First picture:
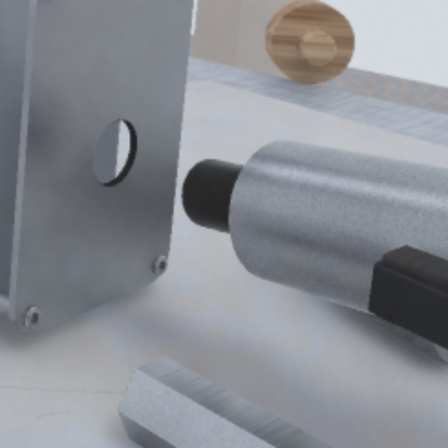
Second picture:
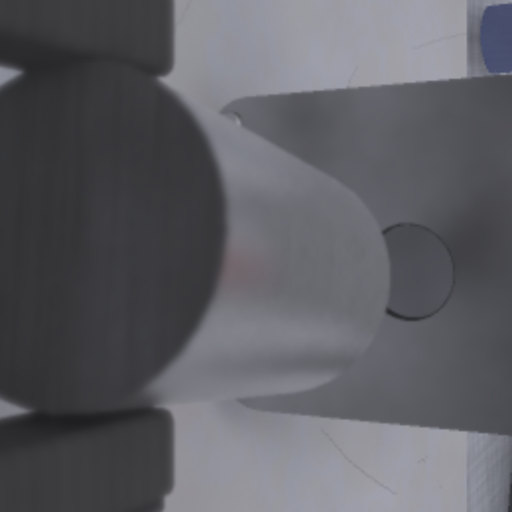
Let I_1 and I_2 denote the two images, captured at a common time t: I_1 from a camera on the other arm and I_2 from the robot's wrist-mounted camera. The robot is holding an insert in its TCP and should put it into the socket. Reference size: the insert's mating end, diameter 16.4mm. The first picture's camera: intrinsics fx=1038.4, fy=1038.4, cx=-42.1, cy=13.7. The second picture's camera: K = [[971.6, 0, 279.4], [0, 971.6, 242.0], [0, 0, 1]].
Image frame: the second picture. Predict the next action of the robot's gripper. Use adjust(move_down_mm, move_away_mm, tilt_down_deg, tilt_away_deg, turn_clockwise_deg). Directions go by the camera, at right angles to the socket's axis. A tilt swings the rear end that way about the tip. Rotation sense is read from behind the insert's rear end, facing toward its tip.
adjust(0.9, -1.7, 8, 12, 0)
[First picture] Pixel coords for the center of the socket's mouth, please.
[115, 153]
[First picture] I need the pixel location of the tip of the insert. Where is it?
[205, 191]
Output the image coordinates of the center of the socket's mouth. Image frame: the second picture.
[407, 272]
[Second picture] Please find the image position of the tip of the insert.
[330, 289]
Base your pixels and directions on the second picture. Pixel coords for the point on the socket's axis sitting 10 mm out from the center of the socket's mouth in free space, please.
[386, 278]
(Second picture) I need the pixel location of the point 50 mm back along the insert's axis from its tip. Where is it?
[194, 260]
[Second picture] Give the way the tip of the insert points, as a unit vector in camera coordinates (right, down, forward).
[0.35, 0.11, 0.93]
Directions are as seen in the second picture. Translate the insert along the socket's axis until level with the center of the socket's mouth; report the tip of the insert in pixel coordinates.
[397, 270]
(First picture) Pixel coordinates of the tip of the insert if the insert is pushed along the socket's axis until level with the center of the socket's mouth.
[114, 160]
